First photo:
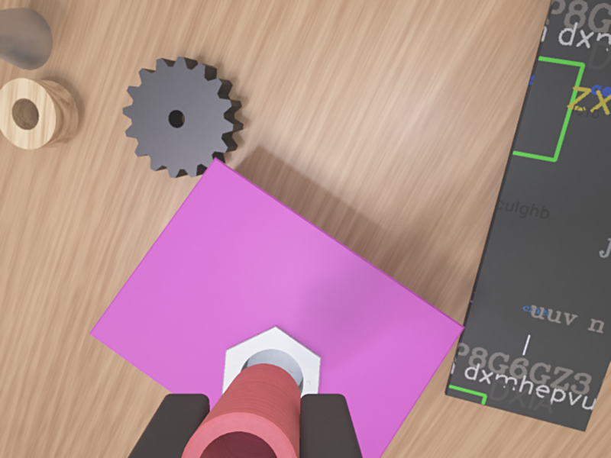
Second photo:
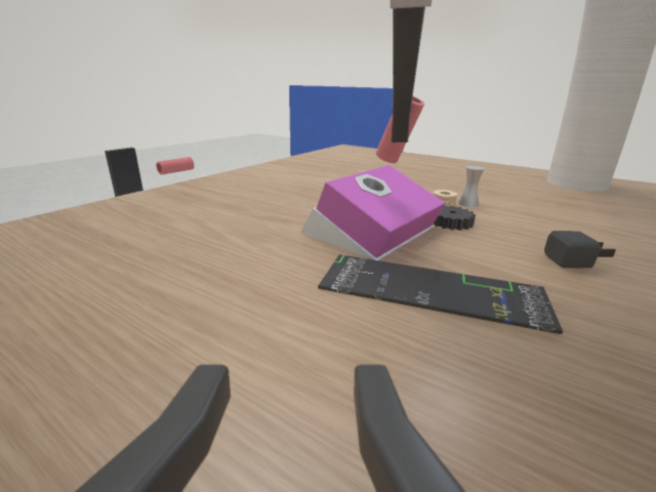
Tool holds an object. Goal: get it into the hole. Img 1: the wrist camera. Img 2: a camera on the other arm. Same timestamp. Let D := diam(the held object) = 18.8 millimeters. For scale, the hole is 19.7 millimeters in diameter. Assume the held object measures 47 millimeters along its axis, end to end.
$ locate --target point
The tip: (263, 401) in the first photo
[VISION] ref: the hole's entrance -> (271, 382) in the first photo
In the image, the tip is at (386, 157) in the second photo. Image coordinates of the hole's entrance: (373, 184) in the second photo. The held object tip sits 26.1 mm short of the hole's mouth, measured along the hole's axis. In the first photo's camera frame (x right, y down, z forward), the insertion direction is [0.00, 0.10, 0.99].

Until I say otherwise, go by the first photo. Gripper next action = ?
It's lined up and straight, so guide it straight in.
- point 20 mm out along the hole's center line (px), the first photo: (265, 397)
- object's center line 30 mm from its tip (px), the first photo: (250, 439)
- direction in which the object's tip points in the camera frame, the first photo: [0.00, 0.10, 0.99]
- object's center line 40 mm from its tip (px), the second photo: (408, 108)
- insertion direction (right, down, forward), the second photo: [-0.30, 0.74, 0.60]
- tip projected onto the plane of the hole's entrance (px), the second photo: (374, 184)
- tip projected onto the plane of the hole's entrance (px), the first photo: (270, 380)
